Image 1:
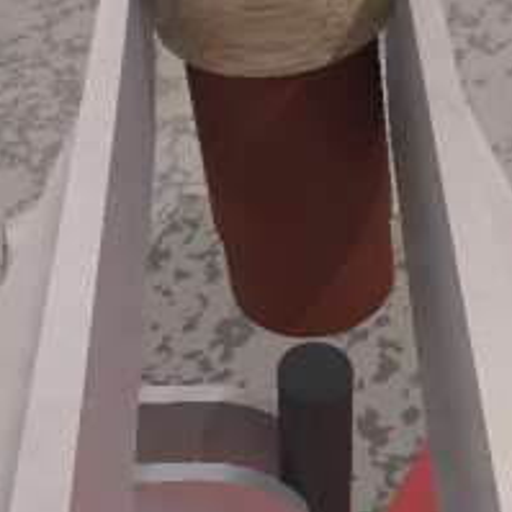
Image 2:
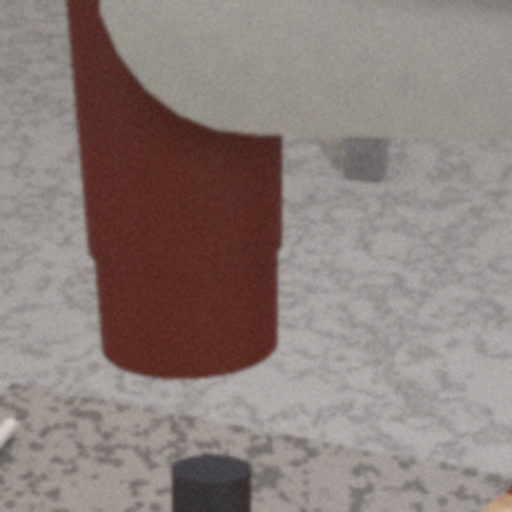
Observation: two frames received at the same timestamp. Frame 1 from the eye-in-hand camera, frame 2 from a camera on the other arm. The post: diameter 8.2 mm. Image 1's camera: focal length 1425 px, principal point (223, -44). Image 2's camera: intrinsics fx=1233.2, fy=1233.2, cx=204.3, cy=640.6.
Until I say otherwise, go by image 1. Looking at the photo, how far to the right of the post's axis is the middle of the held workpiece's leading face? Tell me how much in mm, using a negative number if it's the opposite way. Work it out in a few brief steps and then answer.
Leading end at (312, 276), post at (315, 371)
Gap along the axis ≈ 12.4 mm
Pushed straight on, it lands at (313, 357)
Its miss has a component of 1.7 px to the left
Scale that way ≈ 9.33 px/mm
Offset = 1.7 / 9.33 = 0.2 mm
Answer: -0.2
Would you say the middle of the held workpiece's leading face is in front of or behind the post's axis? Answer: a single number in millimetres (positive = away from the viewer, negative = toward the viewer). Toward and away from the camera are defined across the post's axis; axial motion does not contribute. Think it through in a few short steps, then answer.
Image 1: leading end at (312, 276), post at (315, 371)
Image 2: leading end at (189, 347), post at (211, 468)
Let g be the gap along the axis, d the offset away from image 1's camera, and s the offset to the right in image 1
s ≈ -0.2 mm
In image 1 it looks 9.4 mm out along the axis: 0.63 g + 0.77 d = 9.4
In image 2 it looks 11.6 mm out along the axis: 0.93 g + 0.35 s = 11.6
Solving: g = 12.5 mm, d = 1.9 mm
Answer: +1.9
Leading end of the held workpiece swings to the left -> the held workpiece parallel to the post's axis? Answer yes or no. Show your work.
Leading end at (312, 276)
30 mm back along its center line: (279, 43)
If it were straight, that would be at (310, 47)
The difference has a component of 30.6 px to the left
At about 10.94 px/mm, that's 30.6 / 10.94 = 2.8 mm
Its rear end leans asin(2.8 / 30) = 5° that way, so its leading end points to the right
Answer: Yes
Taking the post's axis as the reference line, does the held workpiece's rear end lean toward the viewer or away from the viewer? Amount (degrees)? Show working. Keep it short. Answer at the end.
Leading end at (312, 276)
30 mm back along its center line: (279, 43)
If it were straight, that would be at (310, 47)
The difference has a component of 5.1 px away from the viewer
At about 6.76 px/mm, that's 5.1 / 6.76 = 0.8 mm
Its rear end leans asin(0.8 / 30) = 2° that way, so its leading end points toward the viewer
Answer: 2° away
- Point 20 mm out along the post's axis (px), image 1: (313, 238)
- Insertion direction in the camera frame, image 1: [0.04, 0.82, 0.56]
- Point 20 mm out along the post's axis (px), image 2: (209, 265)
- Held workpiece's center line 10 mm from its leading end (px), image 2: (185, 242)
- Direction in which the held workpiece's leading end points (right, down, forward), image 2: [0.04, 0.83, 0.56]
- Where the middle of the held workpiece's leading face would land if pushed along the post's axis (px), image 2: (191, 469)
